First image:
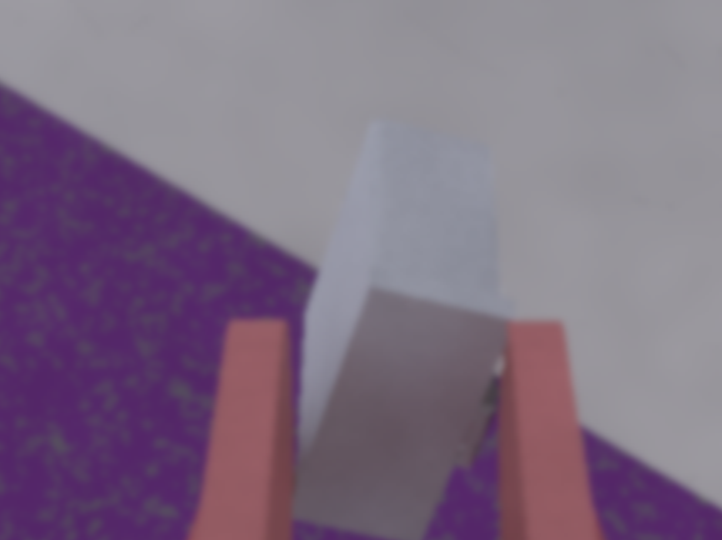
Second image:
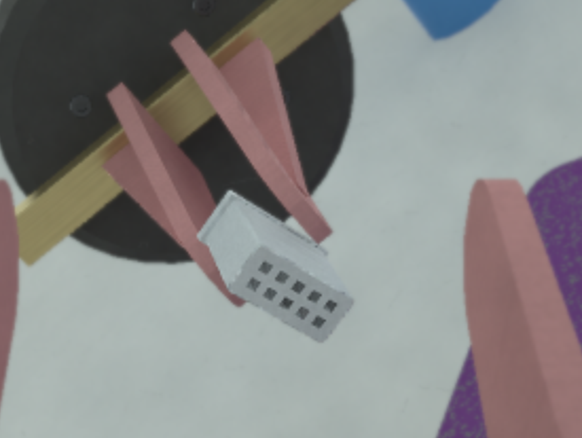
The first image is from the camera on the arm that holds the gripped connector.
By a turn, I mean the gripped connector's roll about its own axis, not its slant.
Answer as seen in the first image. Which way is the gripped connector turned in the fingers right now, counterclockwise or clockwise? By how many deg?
17° clockwise
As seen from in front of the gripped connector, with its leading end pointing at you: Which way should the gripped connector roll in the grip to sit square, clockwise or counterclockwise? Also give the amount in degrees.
17° clockwise
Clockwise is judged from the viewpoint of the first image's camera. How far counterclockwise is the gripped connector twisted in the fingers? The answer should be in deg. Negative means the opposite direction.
-17
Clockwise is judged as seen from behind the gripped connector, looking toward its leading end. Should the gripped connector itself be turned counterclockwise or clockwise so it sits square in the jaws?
Counterclockwise
